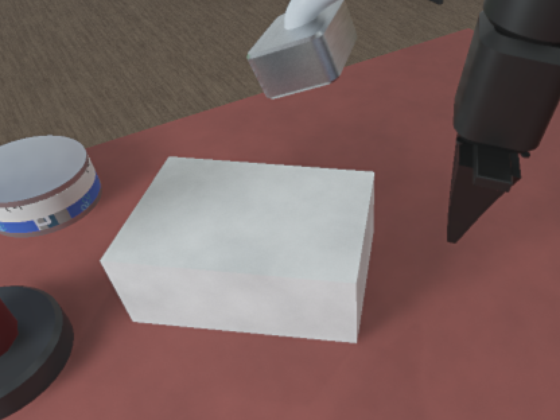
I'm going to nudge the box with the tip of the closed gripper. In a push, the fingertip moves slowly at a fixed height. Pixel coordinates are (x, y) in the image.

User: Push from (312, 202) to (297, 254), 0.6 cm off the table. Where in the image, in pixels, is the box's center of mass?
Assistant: (257, 244)

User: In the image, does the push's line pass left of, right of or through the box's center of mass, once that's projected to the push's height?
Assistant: Right of it

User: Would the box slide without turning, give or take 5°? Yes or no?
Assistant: No
